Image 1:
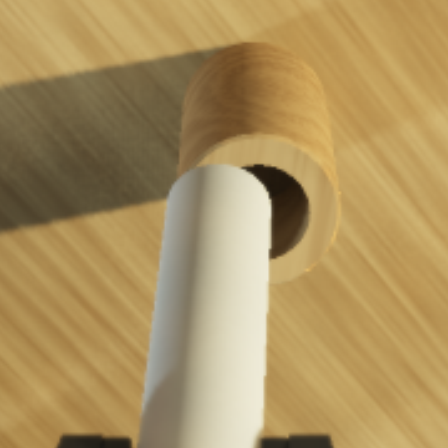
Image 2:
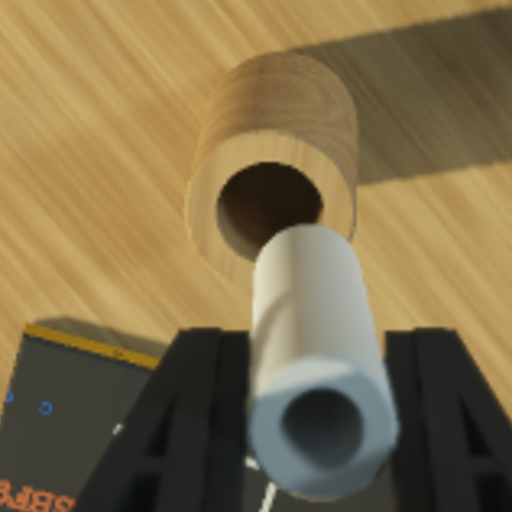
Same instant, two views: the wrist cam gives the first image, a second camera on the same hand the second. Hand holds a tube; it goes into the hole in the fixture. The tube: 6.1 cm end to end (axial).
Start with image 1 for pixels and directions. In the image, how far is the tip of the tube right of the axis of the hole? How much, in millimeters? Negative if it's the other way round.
-4.2
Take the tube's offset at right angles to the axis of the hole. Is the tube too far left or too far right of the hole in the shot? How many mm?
Left, 4.2 mm
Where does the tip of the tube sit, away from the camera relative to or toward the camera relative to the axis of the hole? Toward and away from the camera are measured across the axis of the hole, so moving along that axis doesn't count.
toward
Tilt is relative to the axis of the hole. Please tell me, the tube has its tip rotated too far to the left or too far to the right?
Too far to the right.
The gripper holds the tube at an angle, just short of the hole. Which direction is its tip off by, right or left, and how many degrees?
Right, 2 degrees
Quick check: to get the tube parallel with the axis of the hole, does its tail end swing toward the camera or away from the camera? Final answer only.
toward
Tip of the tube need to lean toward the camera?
No
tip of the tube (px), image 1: (218, 208)
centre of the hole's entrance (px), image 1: (258, 213)
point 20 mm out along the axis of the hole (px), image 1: (260, 297)
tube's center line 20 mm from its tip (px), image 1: (209, 330)
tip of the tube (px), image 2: (307, 277)
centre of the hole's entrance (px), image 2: (270, 213)
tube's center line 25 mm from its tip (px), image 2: (312, 327)
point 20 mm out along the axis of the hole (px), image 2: (260, 284)
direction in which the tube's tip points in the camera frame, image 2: [-0.02, -0.12, 0.99]
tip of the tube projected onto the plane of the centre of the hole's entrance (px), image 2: (309, 250)
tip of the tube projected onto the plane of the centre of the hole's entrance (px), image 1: (219, 179)
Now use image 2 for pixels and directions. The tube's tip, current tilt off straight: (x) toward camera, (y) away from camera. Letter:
y
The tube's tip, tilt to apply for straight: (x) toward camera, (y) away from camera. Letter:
x
